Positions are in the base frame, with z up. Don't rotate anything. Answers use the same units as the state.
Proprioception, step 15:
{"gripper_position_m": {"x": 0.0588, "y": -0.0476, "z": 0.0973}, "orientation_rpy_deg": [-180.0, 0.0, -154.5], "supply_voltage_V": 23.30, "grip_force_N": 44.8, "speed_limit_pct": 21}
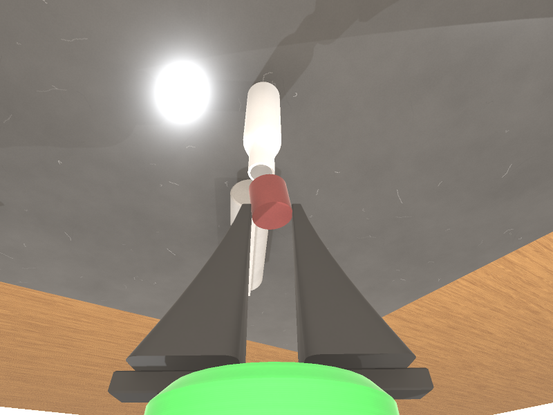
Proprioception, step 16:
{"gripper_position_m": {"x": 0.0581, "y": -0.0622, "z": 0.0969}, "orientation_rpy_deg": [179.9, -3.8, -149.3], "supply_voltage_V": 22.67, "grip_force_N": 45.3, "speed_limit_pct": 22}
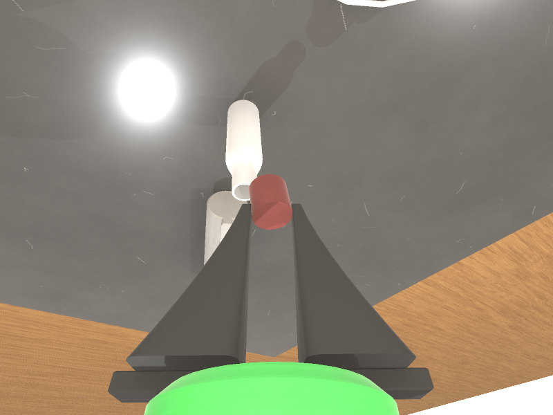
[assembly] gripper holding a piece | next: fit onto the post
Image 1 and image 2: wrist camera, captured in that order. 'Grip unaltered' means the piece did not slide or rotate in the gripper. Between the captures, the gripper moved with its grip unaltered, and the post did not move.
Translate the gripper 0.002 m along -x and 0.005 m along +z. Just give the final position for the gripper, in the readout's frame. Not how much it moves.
{"x": 0.0561, "y": -0.0622, "z": 0.1019}
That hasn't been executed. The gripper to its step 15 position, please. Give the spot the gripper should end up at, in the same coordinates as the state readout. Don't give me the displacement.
{"x": 0.0588, "y": -0.0476, "z": 0.0973}
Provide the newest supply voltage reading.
22.67 V
